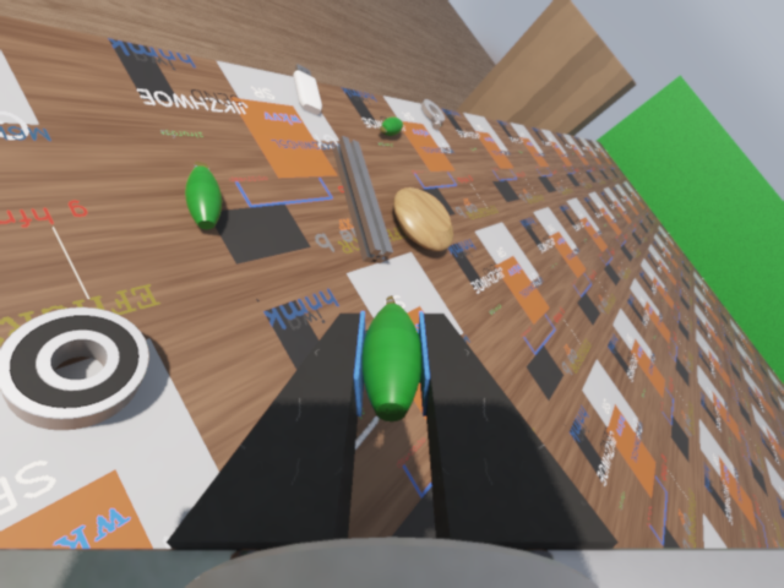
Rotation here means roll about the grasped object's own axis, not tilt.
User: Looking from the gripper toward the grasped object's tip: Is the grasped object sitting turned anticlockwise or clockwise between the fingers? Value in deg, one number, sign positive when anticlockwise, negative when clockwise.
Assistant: 18
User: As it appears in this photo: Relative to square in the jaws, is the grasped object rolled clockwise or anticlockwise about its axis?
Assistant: anticlockwise
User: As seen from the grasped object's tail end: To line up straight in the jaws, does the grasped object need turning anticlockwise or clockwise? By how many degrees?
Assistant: 18° clockwise
